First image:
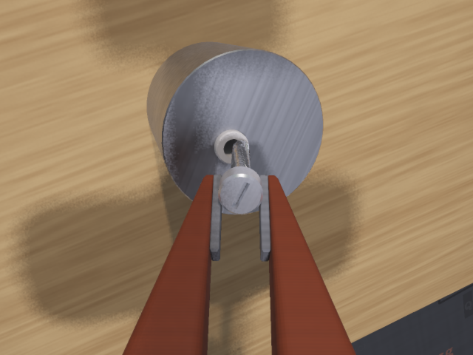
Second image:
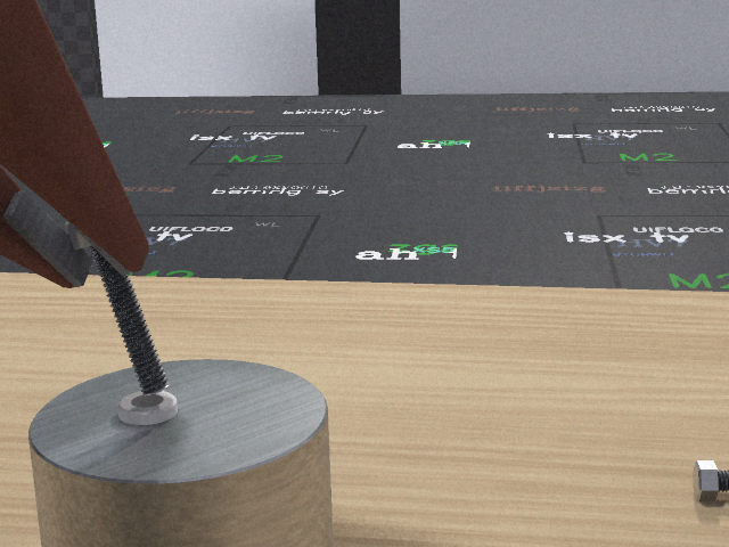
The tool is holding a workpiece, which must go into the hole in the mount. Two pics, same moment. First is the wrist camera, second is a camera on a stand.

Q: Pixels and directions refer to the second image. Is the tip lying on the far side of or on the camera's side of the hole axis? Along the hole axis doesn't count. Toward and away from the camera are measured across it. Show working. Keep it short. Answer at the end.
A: The second image: tip at (156, 390), hole at (147, 400)
The first image: tip at (240, 148), hole at (232, 148)
Let g be the gap along the axis, d the offset away from the second image's camera, and s the offset to the right in the second image
s ≈ 1.7 mm
In the second image it looks 1.5 mm out along the axis: 0.92 g + 0.39 d = 1.5
In the first image it looks 1.6 mm out along the axis: 0.41 g - 0.91 d + 0.09 s = 1.6
Solving: g = 1.9 mm, d = -0.7 mm
=> camera's side
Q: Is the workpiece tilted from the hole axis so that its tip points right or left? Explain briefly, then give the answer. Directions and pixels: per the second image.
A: Tip at (156, 390)
20 mm back along its center line: (116, 281)
If it were straight, that would be at (147, 279)
The difference has a component of 30.8 px left
At about 6.1 px/mm, that's 30.8 / 6.1 = 5.0 mm
Its rear end leans asin(5.0 / 20) = 14° that way, so its tip points right
=> right
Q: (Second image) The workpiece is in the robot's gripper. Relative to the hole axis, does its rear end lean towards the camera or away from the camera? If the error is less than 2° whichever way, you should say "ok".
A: away
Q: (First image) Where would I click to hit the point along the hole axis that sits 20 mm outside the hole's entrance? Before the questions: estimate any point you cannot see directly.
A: (256, 171)
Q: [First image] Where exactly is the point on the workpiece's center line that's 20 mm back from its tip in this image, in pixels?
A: (240, 174)
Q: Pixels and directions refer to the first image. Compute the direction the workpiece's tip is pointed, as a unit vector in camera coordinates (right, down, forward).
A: [0.01, -0.38, 0.93]
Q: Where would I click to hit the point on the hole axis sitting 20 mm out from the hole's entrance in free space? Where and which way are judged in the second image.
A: (137, 290)
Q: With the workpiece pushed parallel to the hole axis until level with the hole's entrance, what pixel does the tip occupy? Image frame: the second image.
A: (157, 401)
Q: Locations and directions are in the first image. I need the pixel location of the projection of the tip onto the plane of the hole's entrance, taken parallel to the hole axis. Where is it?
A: (238, 146)
